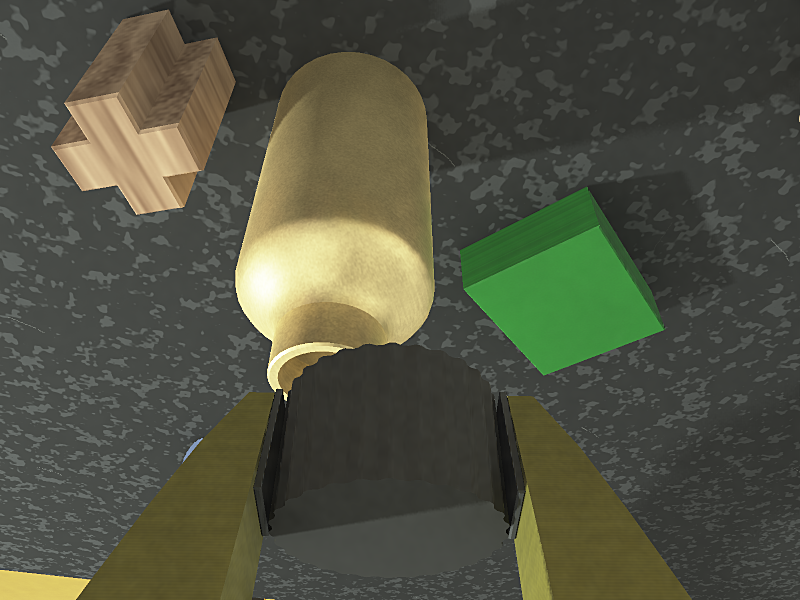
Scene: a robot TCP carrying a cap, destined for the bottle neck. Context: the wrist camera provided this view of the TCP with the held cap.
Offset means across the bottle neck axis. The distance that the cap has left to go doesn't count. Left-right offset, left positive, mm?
-13 mm

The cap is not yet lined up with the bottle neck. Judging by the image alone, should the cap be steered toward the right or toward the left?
Toward the left

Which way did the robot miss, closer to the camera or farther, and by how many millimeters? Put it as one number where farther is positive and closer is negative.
-41 mm
